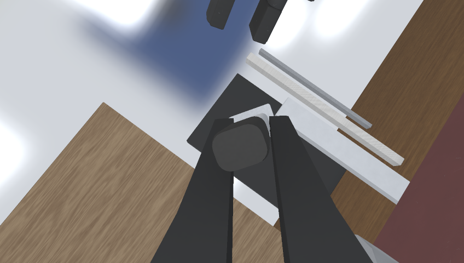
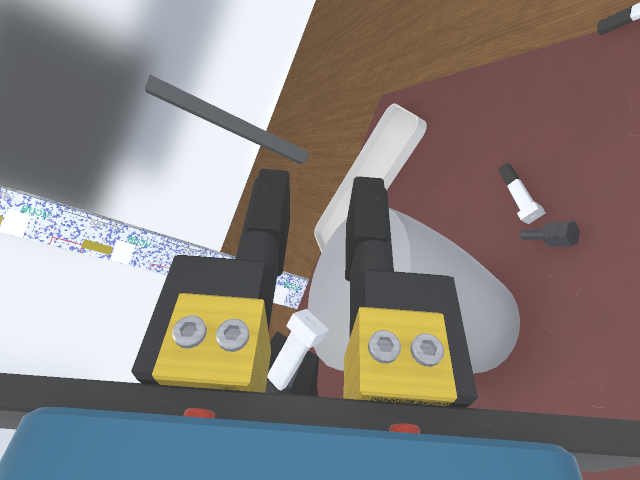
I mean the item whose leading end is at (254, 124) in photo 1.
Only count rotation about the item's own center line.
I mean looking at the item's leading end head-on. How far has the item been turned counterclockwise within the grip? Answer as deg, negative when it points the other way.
-16.9
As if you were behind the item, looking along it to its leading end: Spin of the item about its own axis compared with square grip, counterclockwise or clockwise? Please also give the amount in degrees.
16.9° counterclockwise
